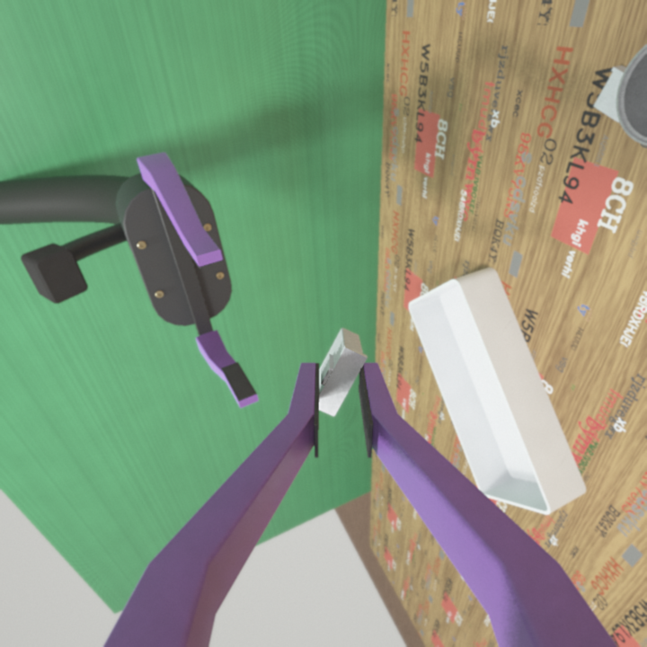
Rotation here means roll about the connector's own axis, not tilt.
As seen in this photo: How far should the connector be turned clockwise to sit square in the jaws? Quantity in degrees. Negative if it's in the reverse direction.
-26
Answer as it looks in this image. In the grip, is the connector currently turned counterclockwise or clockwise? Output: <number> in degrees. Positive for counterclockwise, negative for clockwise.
-26
